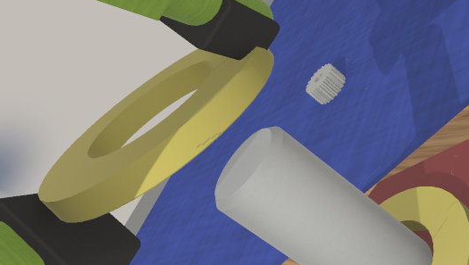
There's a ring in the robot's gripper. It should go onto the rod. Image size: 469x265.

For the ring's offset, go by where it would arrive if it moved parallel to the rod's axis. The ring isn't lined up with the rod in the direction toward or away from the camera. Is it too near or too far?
Too near
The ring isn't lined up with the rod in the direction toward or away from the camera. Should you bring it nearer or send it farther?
Farther
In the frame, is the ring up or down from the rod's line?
It's down from the line in the frame.
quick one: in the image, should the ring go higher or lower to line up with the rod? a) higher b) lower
a
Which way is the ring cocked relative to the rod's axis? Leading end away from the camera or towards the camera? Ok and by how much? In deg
4° away
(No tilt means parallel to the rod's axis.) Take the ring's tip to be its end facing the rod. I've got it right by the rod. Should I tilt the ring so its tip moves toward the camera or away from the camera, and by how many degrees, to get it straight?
Tip toward the camera, 4°
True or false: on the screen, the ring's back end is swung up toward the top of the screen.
True
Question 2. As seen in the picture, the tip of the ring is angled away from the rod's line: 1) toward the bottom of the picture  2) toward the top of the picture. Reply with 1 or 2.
1
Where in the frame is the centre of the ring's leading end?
(168, 127)
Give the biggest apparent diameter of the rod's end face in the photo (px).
87
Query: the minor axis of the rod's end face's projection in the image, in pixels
27
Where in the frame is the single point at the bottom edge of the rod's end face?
(216, 198)
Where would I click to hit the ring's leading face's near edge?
(198, 155)
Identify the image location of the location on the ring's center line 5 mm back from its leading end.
(153, 110)
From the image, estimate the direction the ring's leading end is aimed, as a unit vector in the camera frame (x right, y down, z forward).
[0.52, 0.76, 0.39]
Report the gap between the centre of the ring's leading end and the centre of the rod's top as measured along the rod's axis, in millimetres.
21.9
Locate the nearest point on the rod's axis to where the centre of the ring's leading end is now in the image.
(171, 111)
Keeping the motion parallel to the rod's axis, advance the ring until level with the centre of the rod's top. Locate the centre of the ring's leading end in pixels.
(243, 181)
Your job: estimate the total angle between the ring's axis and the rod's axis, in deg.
15
